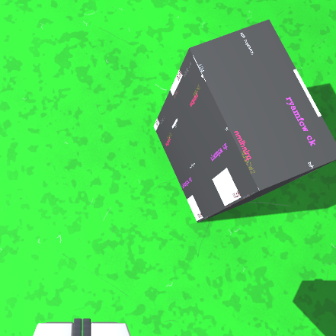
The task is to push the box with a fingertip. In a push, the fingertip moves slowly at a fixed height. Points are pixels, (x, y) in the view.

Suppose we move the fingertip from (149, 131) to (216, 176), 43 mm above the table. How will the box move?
It slides, and turns counterclockwise by about 20° (seen from above).
